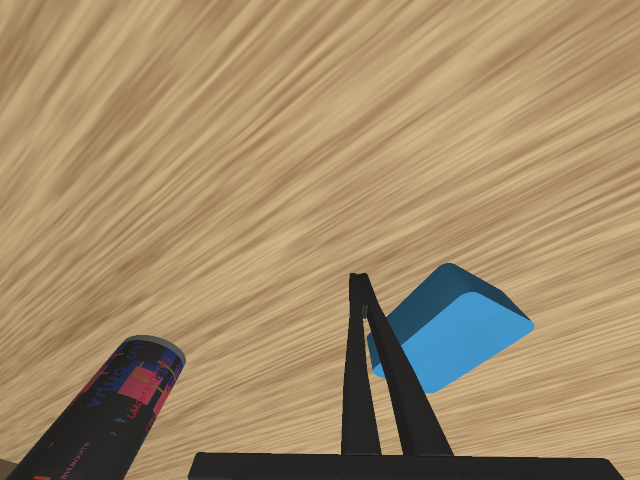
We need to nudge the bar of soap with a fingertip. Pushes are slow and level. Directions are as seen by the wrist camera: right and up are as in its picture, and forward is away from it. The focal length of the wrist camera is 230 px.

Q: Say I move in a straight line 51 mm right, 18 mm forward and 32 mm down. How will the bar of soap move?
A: It slides along with almost no turn.
